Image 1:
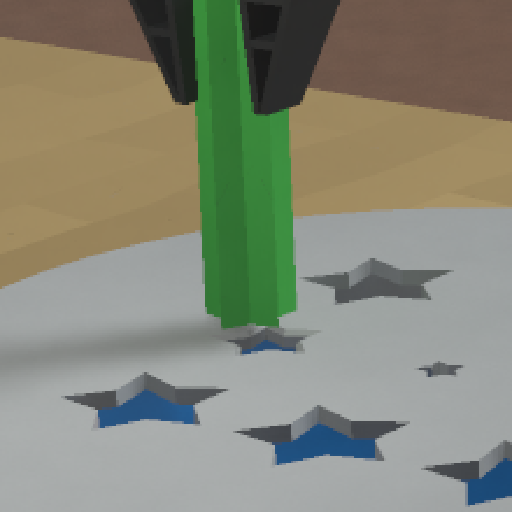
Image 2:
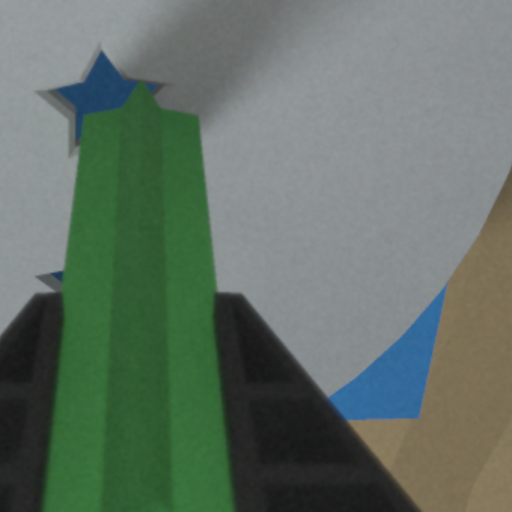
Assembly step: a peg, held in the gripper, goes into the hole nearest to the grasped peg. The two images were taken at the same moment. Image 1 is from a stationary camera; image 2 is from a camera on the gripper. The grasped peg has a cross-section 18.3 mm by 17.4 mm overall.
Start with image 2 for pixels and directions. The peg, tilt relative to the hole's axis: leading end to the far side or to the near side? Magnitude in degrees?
0°
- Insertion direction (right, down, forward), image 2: [0.01, -0.54, 0.84]
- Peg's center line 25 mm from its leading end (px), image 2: x=140, y=230
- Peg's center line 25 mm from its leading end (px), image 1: x=245, y=195
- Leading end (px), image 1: x=251, y=316
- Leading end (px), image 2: x=141, y=130
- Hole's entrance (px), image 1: x=267, y=339
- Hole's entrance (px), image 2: x=106, y=107
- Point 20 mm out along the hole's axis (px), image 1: x=263, y=241
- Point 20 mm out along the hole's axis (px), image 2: x=100, y=180
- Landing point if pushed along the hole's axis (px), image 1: x=251, y=330
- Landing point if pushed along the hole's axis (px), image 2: x=141, y=120
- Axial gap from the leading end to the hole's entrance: 3.1 mm
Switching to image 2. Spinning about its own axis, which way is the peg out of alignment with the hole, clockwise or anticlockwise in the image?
It's out clockwise.
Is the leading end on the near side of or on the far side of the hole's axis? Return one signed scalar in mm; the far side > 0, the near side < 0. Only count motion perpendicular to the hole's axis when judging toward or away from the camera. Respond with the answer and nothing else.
2.2
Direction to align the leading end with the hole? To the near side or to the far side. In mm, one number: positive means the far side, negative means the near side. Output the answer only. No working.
-2.2
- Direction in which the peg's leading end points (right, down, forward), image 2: [0.01, -0.54, 0.84]
